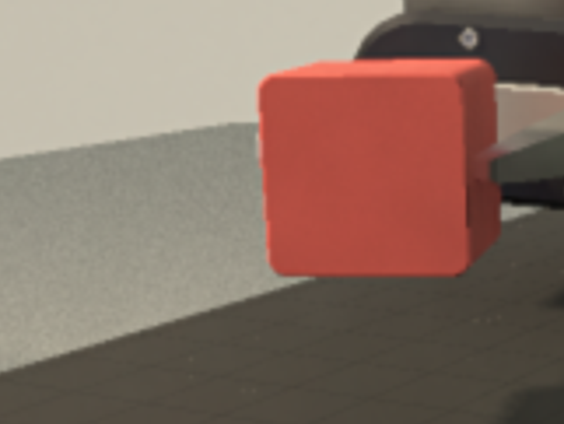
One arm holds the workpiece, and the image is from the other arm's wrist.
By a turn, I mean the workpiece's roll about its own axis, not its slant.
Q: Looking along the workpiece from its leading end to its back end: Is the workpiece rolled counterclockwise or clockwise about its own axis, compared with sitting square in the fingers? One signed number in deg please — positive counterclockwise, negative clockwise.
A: 3.8

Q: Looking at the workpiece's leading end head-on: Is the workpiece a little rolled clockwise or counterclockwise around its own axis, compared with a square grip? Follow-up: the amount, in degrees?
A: 3.8° counterclockwise
